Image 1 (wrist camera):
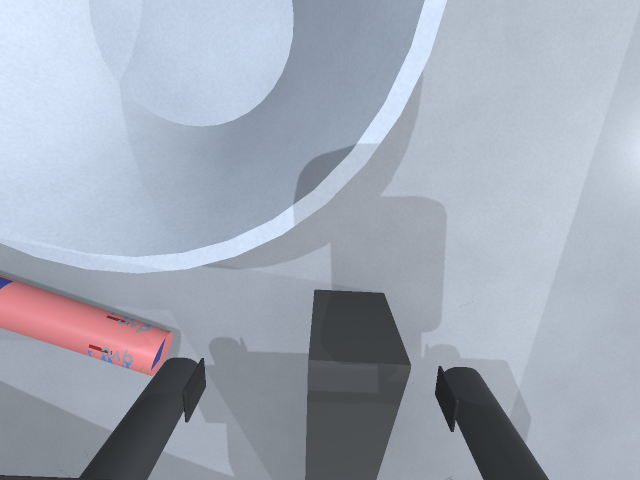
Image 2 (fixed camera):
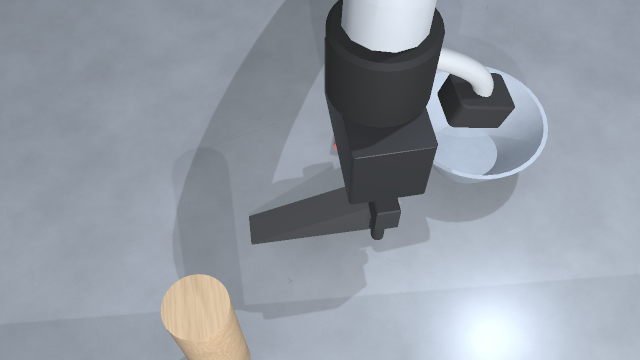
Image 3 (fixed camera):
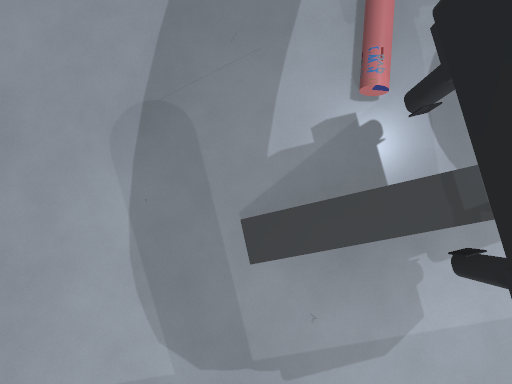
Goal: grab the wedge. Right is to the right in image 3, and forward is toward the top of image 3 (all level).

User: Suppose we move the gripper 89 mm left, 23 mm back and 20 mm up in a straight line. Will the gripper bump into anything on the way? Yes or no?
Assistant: No
